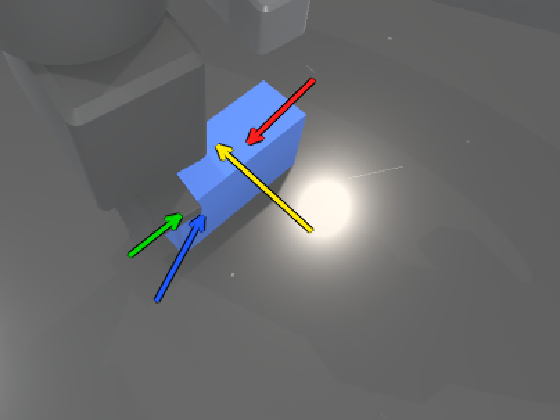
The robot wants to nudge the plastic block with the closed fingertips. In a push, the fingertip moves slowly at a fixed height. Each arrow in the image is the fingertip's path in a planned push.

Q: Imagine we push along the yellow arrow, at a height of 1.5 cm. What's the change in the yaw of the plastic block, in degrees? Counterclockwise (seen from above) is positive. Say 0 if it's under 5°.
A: 47
